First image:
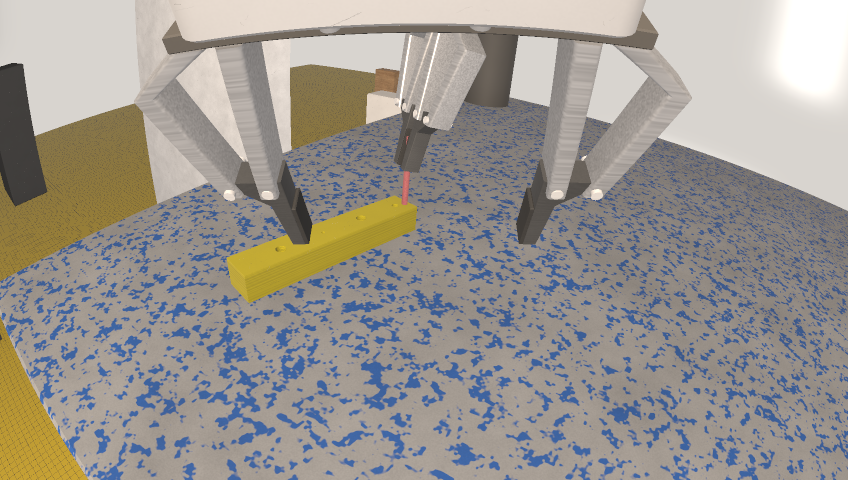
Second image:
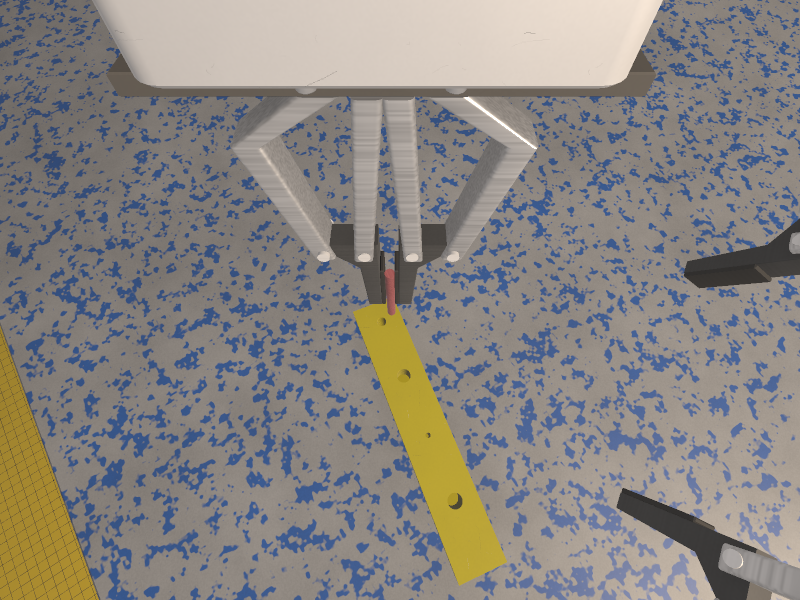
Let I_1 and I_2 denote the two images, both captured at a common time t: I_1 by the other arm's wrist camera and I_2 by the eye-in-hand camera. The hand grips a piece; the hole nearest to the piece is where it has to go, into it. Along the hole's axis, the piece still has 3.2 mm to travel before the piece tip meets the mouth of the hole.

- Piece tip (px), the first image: (404, 203)
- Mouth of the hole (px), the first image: (395, 205)
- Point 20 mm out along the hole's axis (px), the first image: (396, 178)
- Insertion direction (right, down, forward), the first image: [-0.08, 0.86, 0.51]
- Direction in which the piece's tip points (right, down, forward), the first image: [-0.09, 0.86, 0.51]
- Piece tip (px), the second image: (391, 311)
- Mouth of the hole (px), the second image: (381, 321)
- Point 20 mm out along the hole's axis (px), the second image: (379, 309)
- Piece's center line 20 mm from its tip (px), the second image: (390, 297)
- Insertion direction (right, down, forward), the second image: [0.00, 0.35, 0.94]
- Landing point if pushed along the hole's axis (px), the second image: (391, 313)
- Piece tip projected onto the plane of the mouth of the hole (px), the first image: (404, 207)
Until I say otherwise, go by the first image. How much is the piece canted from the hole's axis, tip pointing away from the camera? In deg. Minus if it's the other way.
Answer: 0
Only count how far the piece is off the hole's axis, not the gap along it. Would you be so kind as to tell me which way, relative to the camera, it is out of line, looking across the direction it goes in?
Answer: Toward the camera
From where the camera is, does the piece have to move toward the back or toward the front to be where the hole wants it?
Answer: back
